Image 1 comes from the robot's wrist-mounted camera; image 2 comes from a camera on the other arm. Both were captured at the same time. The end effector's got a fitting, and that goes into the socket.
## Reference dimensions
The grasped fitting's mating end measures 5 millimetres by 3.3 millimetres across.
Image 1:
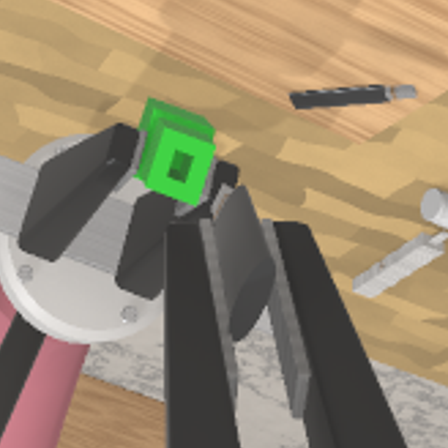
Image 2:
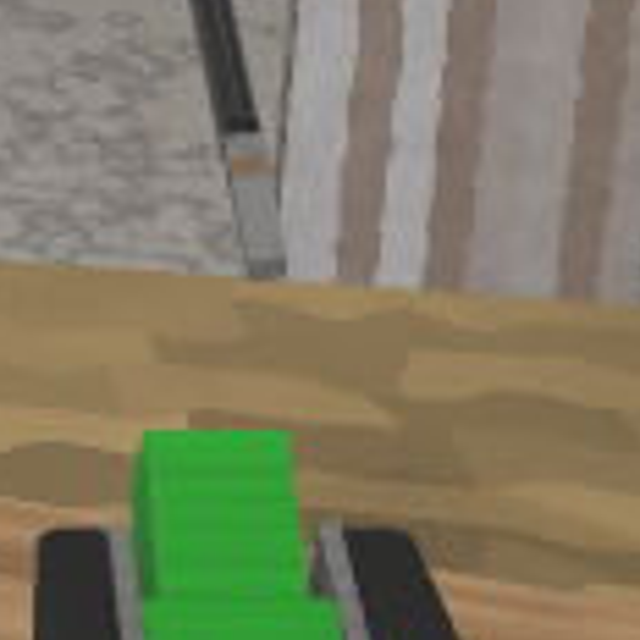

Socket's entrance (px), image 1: (180, 166)
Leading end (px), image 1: (225, 199)
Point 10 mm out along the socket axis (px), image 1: (186, 178)
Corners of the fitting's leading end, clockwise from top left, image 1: (222, 183), (238, 191), (227, 215), (211, 207)
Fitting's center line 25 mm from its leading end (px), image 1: (235, 239)
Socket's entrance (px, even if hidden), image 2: (206, 459)
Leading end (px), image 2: (267, 270)
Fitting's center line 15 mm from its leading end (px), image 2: (233, 111)
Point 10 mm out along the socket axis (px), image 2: (193, 337)
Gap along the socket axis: 15.8 mm
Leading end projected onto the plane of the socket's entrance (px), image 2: (292, 458)
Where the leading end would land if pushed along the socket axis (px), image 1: (212, 179)
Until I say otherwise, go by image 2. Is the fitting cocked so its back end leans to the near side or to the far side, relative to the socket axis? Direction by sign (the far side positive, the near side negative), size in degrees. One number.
-3
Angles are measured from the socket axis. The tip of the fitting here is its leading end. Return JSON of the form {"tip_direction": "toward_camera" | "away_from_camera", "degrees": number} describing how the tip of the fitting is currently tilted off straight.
{"tip_direction": "away_from_camera", "degrees": 3}
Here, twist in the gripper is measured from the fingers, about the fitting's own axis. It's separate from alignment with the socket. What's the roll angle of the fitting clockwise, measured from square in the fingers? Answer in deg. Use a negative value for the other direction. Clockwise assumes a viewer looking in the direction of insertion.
28
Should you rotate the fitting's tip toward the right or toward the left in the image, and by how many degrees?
Toward the left, 5°
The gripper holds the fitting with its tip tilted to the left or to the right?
The tip is tilted to the right.
